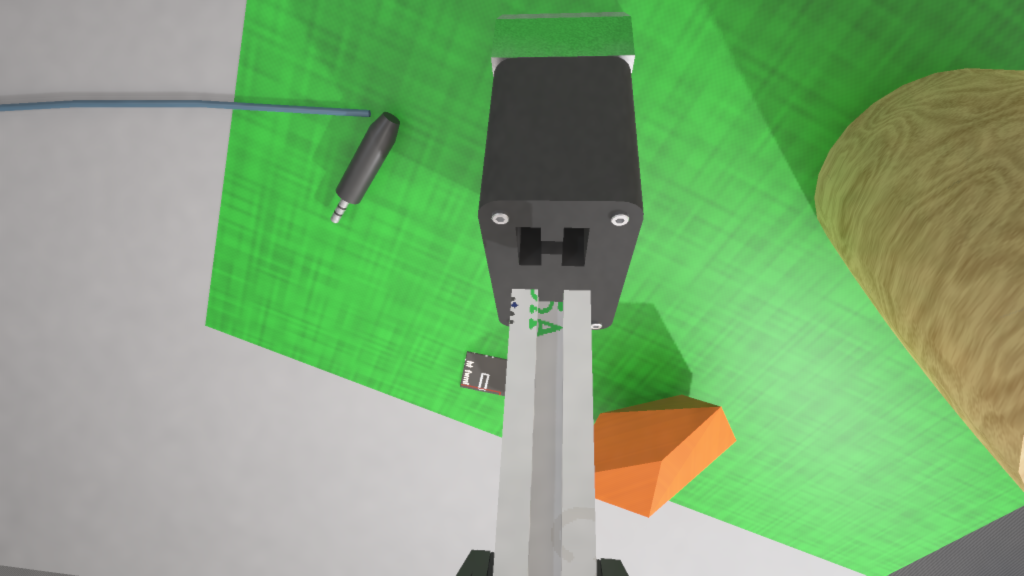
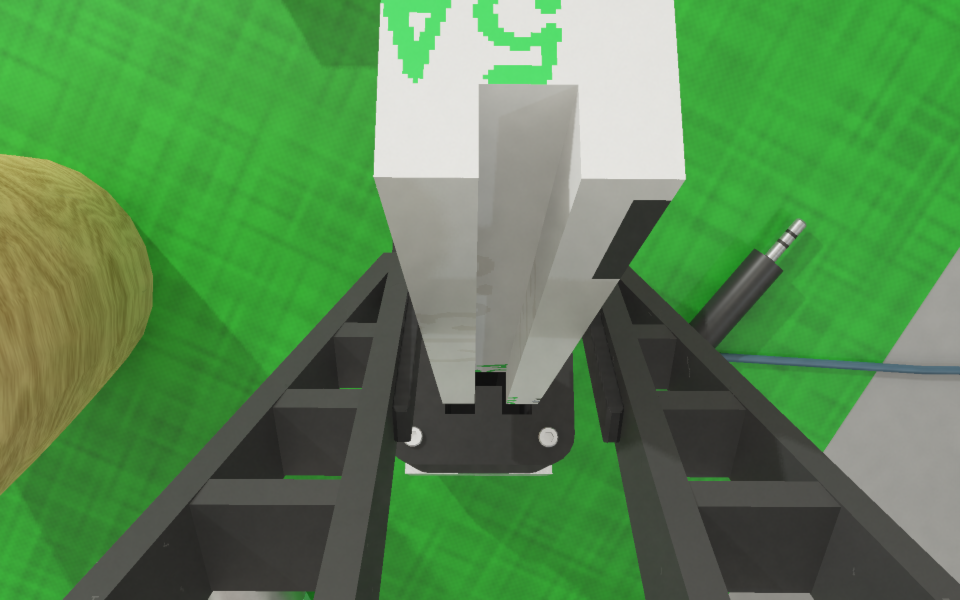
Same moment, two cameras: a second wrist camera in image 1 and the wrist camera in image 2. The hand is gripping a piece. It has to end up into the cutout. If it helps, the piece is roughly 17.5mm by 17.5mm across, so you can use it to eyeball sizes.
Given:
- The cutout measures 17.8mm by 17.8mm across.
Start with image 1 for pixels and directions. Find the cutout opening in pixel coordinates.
[551, 247]

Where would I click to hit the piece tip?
[550, 307]

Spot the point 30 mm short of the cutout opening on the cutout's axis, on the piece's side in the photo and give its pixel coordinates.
[549, 358]

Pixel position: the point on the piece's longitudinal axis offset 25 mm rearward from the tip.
[548, 411]

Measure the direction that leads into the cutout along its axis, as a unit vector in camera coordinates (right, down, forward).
[0.06, -0.88, 0.47]

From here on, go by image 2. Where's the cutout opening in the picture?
[488, 371]

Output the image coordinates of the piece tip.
[490, 356]

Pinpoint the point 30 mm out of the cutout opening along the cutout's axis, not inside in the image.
[491, 342]

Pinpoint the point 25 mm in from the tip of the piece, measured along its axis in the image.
[493, 327]

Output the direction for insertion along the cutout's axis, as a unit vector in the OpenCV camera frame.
[-0.01, 0.25, 0.97]

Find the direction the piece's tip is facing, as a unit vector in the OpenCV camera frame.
[-0.01, 0.25, 0.97]

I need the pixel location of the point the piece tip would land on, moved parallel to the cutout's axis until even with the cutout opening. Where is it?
[488, 371]

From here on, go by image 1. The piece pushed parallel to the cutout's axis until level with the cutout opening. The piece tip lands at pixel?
[551, 247]

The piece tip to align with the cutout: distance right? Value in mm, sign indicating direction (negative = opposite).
0

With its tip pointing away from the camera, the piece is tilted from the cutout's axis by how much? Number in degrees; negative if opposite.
0.0

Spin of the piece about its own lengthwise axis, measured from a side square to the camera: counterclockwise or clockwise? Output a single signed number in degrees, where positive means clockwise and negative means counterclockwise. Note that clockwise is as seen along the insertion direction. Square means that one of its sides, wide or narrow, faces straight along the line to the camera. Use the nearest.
0.0
